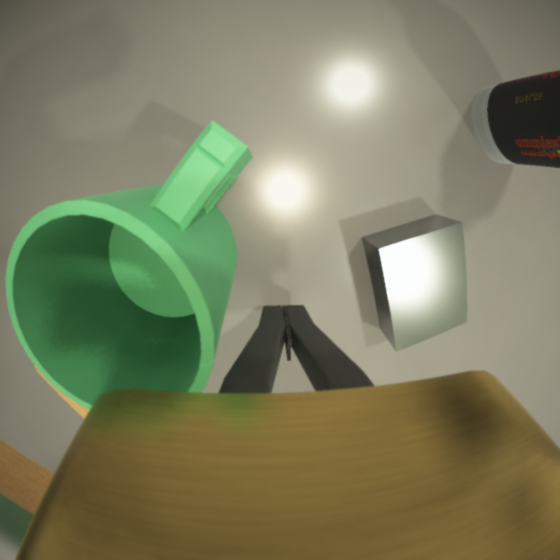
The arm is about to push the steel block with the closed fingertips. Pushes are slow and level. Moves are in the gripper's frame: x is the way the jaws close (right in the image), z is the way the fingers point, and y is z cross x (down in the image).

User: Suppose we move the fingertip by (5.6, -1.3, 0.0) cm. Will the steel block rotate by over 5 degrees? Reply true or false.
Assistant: false
